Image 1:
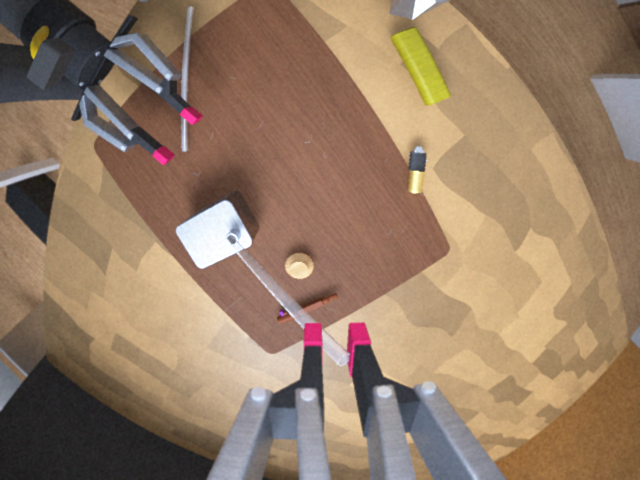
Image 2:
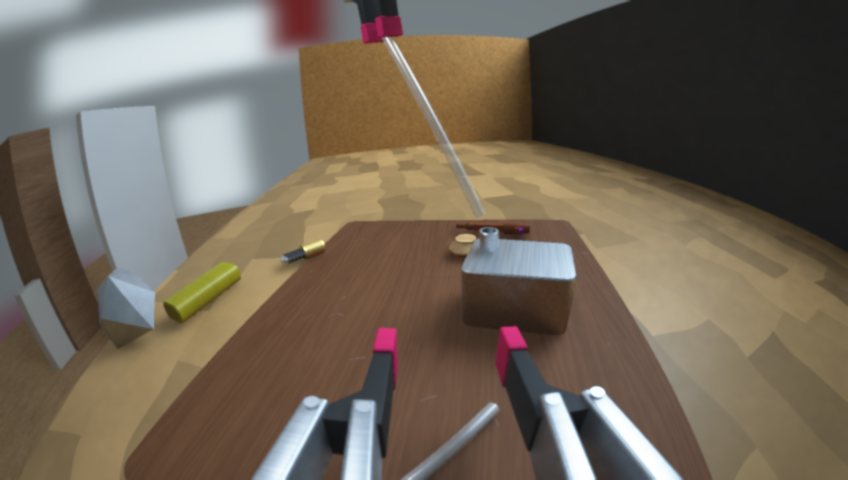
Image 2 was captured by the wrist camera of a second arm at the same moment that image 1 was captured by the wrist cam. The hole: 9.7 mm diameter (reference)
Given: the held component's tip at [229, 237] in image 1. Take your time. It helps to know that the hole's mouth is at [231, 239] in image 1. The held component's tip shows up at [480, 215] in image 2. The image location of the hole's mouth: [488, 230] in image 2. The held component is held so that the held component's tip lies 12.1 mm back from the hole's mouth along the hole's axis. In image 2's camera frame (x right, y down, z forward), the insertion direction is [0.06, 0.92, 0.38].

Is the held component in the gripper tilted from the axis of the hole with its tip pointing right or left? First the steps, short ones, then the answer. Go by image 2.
Tip at [480, 215]
50 mm back along its center line: [447, 148]
If it were straight, that would be at [479, 138]
The difference has a component of 33.7 px left
At about 1.56 px/mm, that's 33.7 / 1.56 = 21.6 mm
Its rear end leans asin(21.6 / 50) = 26° that way, so its tip points right
Final answer: right

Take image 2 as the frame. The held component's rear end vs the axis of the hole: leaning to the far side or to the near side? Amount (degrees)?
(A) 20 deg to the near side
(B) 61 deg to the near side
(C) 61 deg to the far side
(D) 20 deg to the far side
D

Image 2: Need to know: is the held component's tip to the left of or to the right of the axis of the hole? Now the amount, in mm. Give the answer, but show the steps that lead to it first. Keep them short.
Tip at [480, 215], hole at [488, 230]
Gap along the axis ≈ 12.1 mm
Pushed straight in, it lands at [480, 233]
Its miss has a component of 8.3 px left
Scale that way ≈ 1.48 px/mm
Offset = 8.3 / 1.48 = 5.6 mm
Final answer: 5.6 mm left

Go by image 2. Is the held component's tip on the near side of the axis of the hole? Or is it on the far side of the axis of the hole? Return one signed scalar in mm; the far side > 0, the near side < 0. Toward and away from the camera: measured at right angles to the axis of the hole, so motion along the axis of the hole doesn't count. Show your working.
Image 2: tip at [480, 215], hole at [488, 230]
Image 1: tip at [229, 237], hole at [231, 239]
Let g be the gap along the axis, d the offset away from image 2's camera, and s the offset to the right in image 2
s ≈ -5.6 mm
In image 2 it looks 9.5 mm out along the axis: 0.93 g + 0.37 d + 0.01 s = 9.5
In image 1 it looks -2.8 mm across the axis (right is positive): 0.96 d - 0.29 s = -2.8
Solving: g = 12.1 mm, d = -4.6 mm
Final answer: -4.6
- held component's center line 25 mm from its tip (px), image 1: [237, 247]
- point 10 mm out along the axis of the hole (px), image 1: [228, 243]
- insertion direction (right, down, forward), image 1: [-0.02, -0.38, 0.93]
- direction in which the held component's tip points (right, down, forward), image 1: [-0.55, -0.32, 0.77]
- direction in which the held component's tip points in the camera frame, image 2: [0.43, 0.90, -0.03]
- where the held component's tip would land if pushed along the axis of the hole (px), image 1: [232, 232]
